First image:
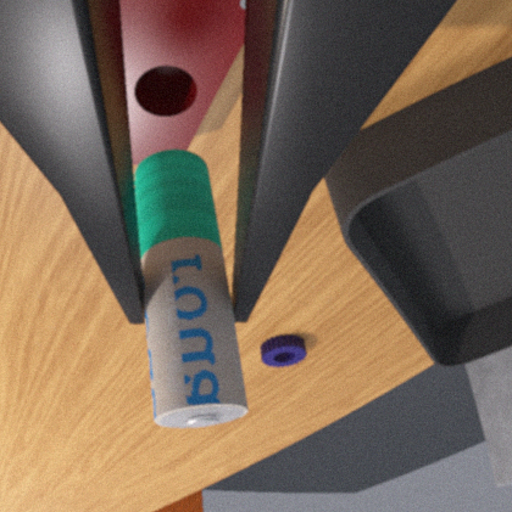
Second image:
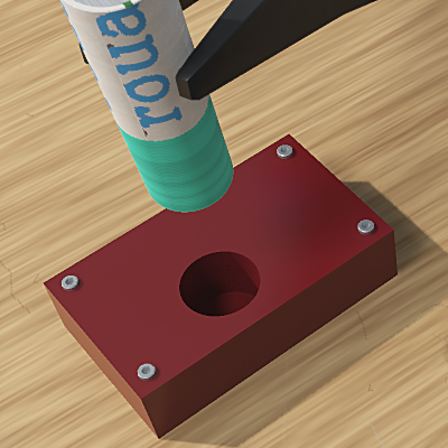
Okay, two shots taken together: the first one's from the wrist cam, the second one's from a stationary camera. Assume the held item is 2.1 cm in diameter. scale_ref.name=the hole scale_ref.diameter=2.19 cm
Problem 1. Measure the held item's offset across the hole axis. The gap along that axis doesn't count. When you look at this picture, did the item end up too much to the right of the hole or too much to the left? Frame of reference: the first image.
right
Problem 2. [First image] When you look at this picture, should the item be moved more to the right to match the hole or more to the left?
left
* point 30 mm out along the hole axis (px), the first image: (167, 142)
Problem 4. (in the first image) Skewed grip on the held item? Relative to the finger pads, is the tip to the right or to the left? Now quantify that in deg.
5.6 degrees left
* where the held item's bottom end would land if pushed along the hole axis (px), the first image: (168, 92)
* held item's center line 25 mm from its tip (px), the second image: (165, 112)
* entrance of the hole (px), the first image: (165, 91)
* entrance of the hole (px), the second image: (219, 283)
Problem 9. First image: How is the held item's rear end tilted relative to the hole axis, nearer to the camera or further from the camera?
further
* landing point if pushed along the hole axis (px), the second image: (221, 285)
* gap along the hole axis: 44.1 mm
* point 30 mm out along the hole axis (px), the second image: (198, 211)
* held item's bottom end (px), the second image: (189, 175)
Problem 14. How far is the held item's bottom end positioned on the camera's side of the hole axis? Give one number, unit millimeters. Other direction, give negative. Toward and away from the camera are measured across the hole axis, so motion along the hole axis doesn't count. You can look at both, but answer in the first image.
-0.3
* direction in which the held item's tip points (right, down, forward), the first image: [-0.11, -0.93, 0.36]
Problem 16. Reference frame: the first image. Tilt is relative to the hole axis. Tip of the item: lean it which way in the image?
Right
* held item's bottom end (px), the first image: (171, 173)
